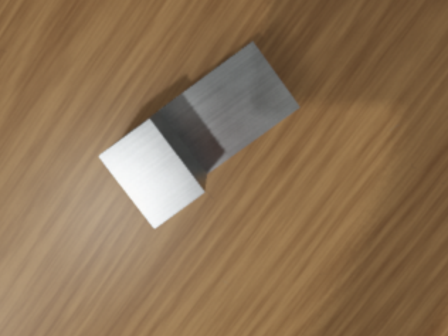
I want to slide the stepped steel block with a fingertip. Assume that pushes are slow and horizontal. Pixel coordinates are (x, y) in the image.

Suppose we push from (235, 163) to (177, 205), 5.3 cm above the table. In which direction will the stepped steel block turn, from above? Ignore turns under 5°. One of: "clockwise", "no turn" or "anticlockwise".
clockwise
